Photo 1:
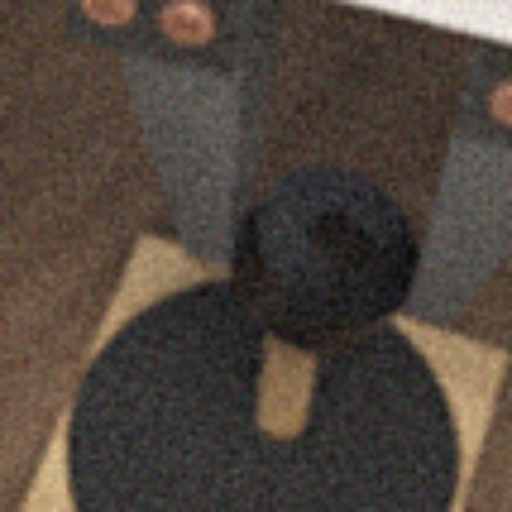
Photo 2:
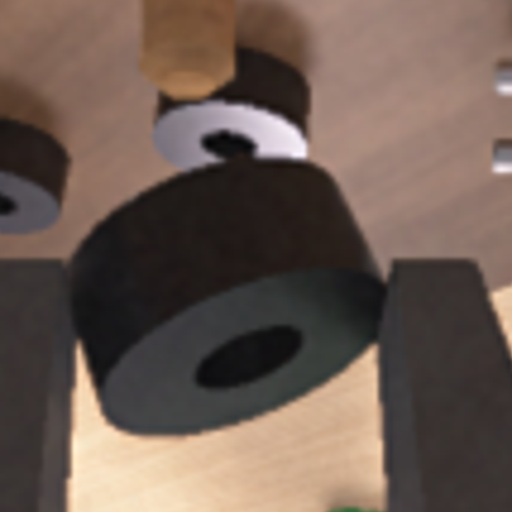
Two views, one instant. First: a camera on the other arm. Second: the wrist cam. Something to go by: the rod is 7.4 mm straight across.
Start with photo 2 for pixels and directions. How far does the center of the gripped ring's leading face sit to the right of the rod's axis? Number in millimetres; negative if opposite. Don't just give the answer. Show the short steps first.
Leading end at (203, 244), rod at (187, 85)
Gap along the axis ≈ 10.7 mm
Pushed straight on, it lands at (204, 121)
Its miss has a component of 17.7 px to the right
Scale that way ≈ 12.9 px/mm
Offset = 17.7 / 12.9 = 1.4 mm
=> 1.4

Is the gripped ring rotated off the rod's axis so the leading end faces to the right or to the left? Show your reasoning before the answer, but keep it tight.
Leading end at (203, 244)
10 mm back along its center line: (251, 362)
If it were straight, that would be at (203, 374)
The difference has a component of 47.7 px to the right
At about 14.22 px/mm, that's 47.7 / 14.22 = 3.4 mm
Its back end leans asin(3.4 / 10) = 20° that way, so its leading end points to the left
=> left

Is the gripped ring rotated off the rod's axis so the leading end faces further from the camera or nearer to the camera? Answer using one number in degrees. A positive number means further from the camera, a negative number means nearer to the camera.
6

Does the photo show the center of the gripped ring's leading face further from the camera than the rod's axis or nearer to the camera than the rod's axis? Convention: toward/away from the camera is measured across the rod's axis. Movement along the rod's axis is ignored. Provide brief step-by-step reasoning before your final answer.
Photo 2: leading end at (203, 244), rod at (187, 85)
Photo 1: leading end at (308, 278), rod at (302, 283)
Let g be the gap along the axis, d the offset away from photo 2's camera, and s the offset to the right in photo 2
s ≈ 1.4 mm
In photo 2 it looks 11.9 mm out along the axis: 0.85 g + 0.53 d = 11.9
In photo 1 it looks 0.7 mm out along the axis: 0.51 g - 0.85 d - 0.11 s = 0.7
Solving: g = 10.6 mm, d = 5.4 mm
=> further
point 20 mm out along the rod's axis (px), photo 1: (315, 201)
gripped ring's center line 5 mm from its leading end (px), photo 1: (325, 259)
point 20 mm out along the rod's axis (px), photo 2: (183, 337)
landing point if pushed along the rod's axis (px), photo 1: (301, 319)
